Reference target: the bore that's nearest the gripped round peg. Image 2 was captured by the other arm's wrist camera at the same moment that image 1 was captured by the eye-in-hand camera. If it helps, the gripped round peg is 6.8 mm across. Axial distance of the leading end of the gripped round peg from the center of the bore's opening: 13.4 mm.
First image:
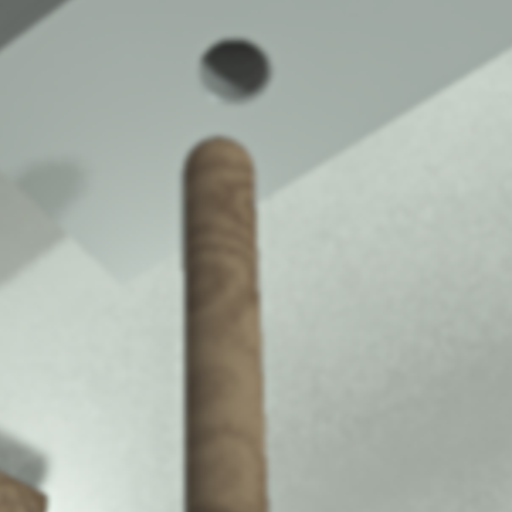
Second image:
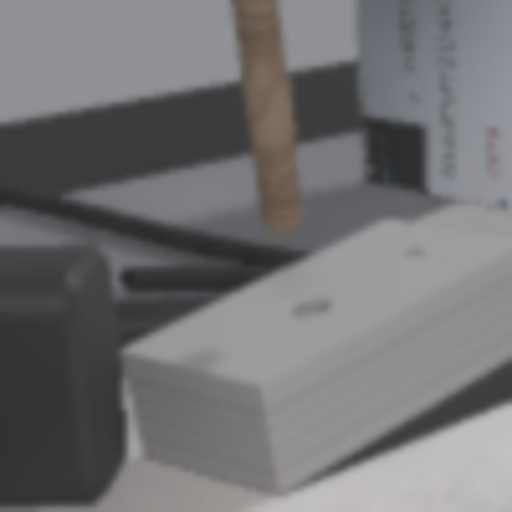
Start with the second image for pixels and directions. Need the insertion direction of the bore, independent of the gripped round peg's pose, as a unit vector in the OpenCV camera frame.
[0.09, 0.85, 0.52]
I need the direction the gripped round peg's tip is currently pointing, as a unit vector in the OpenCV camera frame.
[0.00, 0.63, 0.78]
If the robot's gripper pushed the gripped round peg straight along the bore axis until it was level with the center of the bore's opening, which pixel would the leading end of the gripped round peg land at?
[297, 308]
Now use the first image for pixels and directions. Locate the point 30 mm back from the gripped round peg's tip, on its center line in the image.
[224, 440]
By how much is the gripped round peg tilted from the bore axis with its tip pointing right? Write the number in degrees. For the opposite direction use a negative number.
2
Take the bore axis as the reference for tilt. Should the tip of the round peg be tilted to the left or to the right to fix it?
The tip should be tilted to the left.
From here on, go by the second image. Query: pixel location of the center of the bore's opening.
[309, 306]
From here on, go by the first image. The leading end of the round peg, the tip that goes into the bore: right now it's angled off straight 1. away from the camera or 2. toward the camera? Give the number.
2
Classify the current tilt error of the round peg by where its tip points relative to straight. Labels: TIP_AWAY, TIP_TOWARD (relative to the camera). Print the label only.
TIP_TOWARD
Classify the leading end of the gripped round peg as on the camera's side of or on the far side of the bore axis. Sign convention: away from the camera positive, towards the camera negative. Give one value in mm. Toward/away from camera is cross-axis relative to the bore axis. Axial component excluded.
-0.2
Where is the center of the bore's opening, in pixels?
[233, 71]
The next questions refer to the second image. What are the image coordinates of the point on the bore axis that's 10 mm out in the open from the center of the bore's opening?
[299, 248]
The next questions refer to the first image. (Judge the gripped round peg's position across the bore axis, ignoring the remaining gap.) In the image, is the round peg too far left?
Yes
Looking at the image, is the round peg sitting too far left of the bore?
Yes
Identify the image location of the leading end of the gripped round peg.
[217, 143]
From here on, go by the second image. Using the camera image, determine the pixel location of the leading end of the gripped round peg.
[284, 229]
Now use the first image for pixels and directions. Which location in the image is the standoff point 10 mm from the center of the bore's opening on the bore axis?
[237, 124]
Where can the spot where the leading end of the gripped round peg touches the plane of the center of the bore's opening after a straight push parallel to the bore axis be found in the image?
[214, 71]
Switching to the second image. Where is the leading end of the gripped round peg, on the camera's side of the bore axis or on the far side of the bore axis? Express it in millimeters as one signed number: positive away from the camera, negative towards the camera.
-0.1
